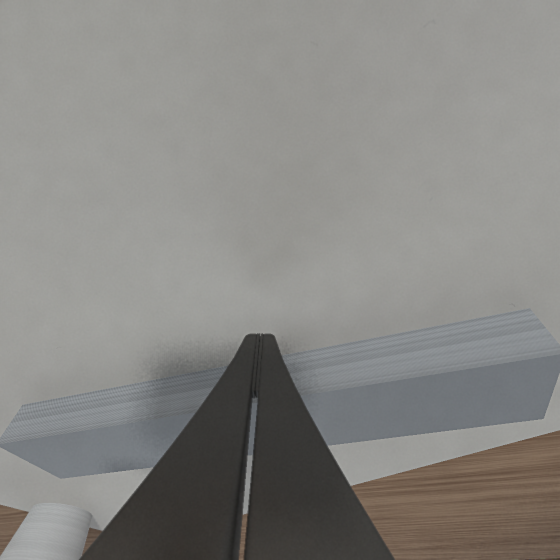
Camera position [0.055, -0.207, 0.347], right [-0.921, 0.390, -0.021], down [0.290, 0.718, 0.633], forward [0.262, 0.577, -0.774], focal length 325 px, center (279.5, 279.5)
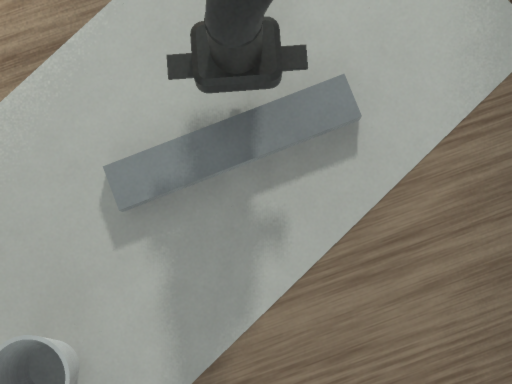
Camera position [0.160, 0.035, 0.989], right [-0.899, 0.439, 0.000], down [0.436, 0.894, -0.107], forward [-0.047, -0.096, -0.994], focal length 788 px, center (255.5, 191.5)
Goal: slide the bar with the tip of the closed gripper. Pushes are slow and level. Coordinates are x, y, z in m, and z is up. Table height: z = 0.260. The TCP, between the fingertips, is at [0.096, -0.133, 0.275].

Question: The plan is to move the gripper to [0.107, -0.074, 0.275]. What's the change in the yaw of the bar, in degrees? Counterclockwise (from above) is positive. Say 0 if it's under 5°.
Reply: -15

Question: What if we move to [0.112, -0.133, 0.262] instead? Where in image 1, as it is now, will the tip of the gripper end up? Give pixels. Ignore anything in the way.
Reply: [223, 321]
